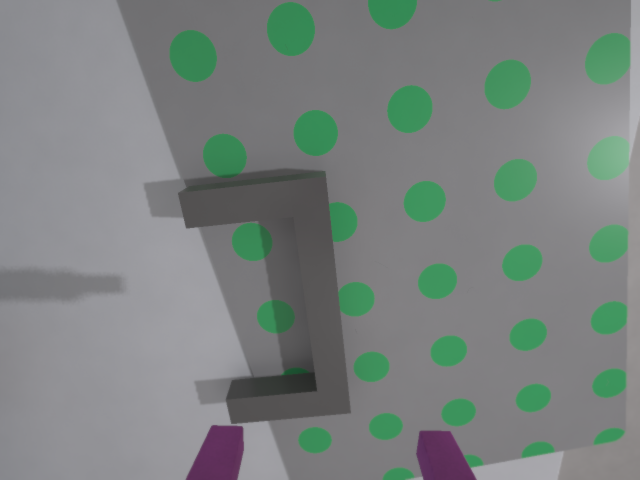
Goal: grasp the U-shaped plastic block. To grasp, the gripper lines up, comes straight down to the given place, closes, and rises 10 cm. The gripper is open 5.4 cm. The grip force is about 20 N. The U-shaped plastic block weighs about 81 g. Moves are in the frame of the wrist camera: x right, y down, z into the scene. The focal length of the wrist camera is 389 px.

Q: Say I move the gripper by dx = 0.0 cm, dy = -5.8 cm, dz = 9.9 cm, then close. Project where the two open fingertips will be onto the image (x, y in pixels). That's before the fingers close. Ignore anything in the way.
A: (278, 245) and (374, 248)

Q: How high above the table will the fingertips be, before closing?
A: 0.5 cm

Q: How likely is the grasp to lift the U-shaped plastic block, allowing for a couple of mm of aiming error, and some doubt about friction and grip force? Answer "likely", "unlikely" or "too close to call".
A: likely
